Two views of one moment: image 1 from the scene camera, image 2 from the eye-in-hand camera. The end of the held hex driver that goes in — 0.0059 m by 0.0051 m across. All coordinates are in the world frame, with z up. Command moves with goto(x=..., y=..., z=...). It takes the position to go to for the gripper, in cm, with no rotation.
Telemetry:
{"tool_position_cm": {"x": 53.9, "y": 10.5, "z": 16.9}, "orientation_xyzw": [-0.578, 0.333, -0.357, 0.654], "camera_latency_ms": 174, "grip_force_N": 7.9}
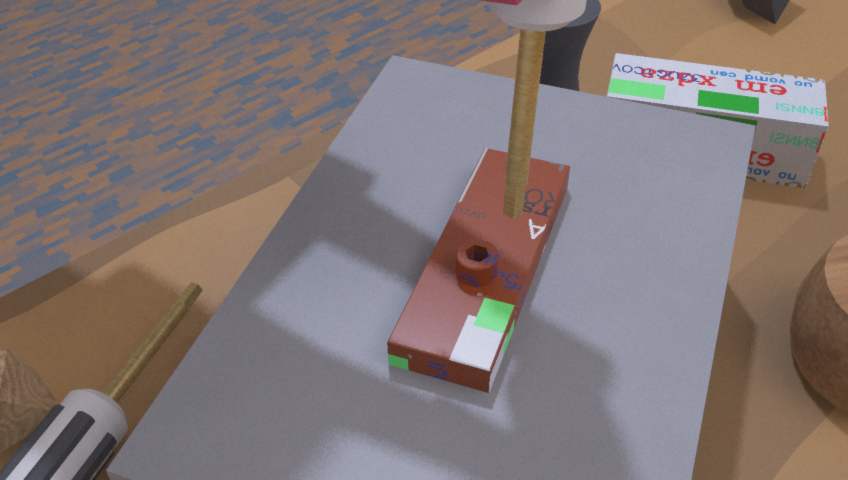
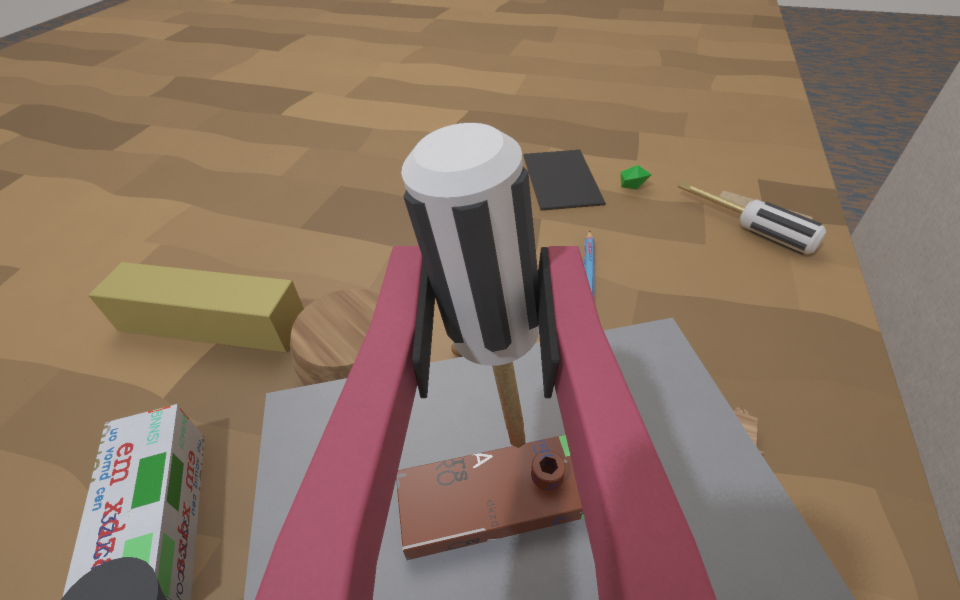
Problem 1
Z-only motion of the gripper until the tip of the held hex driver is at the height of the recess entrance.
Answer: goto(x=53.9, y=10.5, z=16.0)
